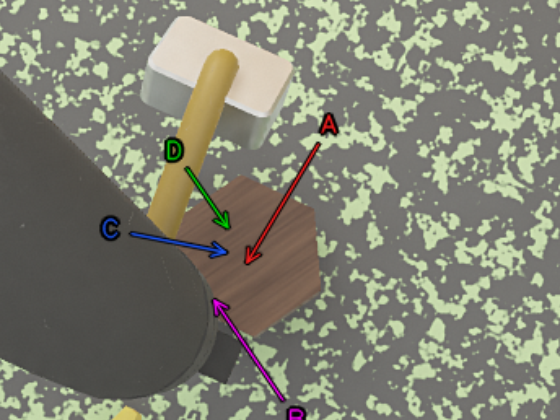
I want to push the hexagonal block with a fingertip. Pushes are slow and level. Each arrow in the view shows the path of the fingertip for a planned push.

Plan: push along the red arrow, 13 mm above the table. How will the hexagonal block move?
It slides along with almost no turn.

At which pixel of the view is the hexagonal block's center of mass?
(248, 258)

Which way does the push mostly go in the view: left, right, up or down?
down

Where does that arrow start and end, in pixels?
From (318, 144) to (247, 262)
